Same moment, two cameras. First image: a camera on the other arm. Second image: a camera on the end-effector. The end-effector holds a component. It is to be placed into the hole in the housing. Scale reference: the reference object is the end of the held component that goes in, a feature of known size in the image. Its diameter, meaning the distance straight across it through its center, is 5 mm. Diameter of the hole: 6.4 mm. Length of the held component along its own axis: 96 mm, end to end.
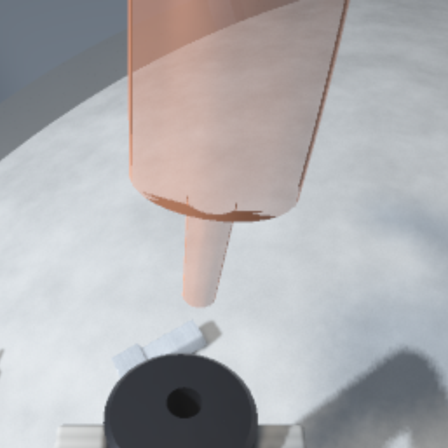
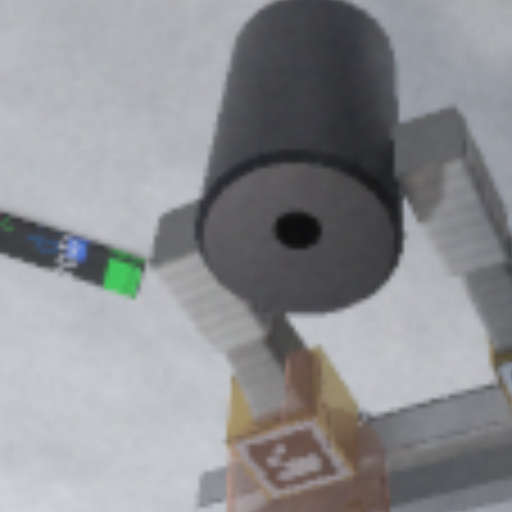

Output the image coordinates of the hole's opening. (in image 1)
[184, 402]
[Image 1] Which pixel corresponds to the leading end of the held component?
[198, 296]
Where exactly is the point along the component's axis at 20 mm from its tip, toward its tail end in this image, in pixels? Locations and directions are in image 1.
[219, 146]
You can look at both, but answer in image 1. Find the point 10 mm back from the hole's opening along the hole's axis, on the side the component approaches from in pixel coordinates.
[184, 370]
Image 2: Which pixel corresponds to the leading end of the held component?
[303, 362]
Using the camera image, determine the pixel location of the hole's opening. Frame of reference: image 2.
[297, 230]
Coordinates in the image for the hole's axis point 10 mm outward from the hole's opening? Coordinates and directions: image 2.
[293, 273]
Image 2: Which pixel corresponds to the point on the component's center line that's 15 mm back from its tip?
[306, 450]
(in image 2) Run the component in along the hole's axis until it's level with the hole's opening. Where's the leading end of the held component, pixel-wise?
[312, 232]
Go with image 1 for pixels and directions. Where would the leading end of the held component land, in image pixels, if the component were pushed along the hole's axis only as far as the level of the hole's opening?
[193, 407]
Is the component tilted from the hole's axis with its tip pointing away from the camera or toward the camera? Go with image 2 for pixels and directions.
Away
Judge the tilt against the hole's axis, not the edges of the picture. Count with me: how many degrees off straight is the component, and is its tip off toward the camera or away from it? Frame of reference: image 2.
2 degrees, away from the camera.
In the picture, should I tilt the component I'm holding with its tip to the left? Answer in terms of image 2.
No
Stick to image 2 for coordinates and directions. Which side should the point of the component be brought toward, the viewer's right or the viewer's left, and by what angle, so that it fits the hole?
The viewer's right, 4°
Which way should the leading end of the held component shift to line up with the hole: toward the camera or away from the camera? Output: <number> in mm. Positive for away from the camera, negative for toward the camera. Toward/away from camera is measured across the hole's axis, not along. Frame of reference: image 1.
+1.0
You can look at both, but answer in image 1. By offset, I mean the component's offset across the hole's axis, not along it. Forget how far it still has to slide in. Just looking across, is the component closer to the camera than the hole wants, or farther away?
closer
